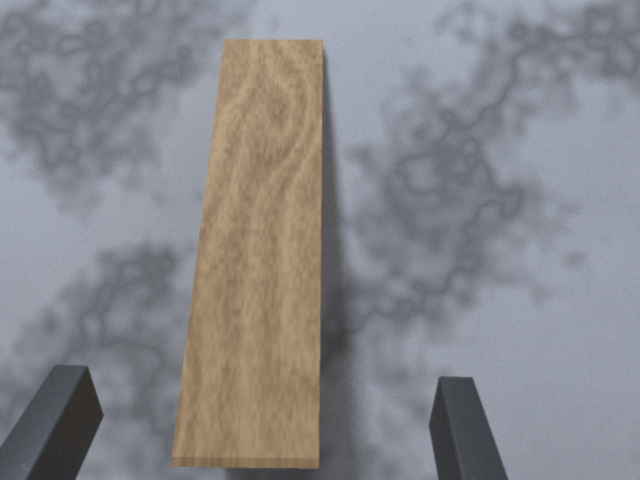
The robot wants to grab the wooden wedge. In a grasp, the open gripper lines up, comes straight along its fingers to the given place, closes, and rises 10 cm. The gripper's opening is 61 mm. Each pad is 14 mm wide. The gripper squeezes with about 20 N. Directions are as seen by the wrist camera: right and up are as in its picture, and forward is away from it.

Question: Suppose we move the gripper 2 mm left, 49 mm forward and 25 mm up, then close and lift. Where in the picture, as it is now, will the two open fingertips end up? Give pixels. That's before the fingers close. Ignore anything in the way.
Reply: (165, 247) and (387, 254)

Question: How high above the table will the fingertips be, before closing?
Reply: 13 mm

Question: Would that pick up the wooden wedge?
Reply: Yes

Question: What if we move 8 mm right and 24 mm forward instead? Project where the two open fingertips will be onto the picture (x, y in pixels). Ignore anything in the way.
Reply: (176, 361) and (445, 369)

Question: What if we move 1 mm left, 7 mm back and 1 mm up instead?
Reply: (74, 397) and (440, 408)

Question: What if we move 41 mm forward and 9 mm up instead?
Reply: (164, 311) and (398, 318)

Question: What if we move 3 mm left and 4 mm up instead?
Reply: (79, 371) and (416, 381)

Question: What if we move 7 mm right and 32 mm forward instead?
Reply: (183, 354) and (435, 361)
